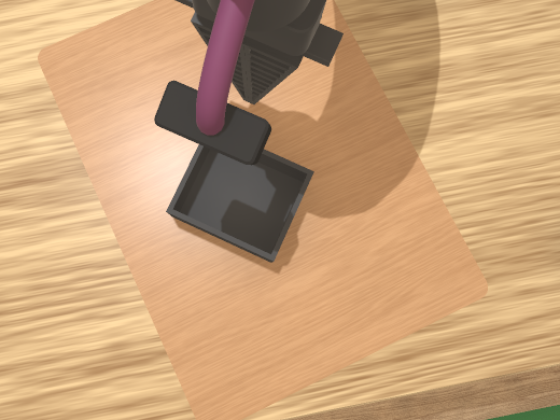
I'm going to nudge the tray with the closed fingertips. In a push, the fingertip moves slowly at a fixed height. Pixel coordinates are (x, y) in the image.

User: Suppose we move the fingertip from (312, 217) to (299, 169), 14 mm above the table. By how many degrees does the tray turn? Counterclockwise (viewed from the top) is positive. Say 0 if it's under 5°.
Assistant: 21
